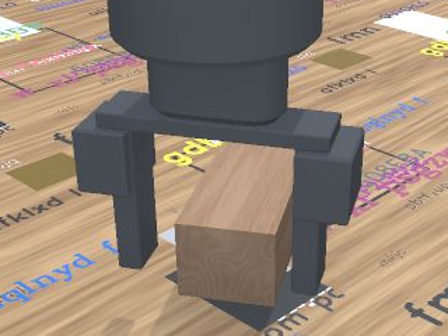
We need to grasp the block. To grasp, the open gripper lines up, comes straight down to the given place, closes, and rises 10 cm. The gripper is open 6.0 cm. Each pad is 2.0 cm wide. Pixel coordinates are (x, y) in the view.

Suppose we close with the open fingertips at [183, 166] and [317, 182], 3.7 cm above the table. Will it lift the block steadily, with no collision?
No.
